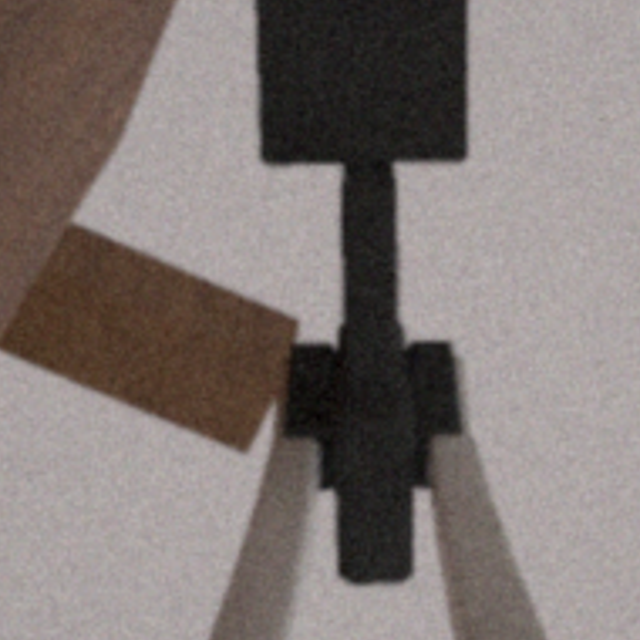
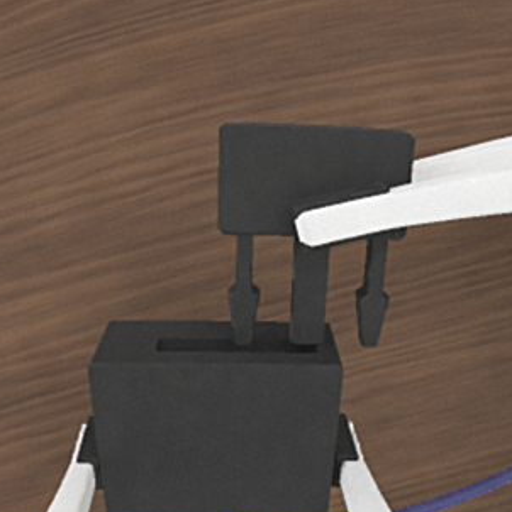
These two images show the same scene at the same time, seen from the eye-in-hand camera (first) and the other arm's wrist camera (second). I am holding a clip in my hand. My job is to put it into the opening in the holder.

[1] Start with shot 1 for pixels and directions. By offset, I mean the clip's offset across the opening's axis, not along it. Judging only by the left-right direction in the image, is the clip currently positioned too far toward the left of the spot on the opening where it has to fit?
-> Yes
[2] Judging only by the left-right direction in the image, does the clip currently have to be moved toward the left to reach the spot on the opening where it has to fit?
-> No
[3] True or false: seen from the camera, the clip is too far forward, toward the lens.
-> True
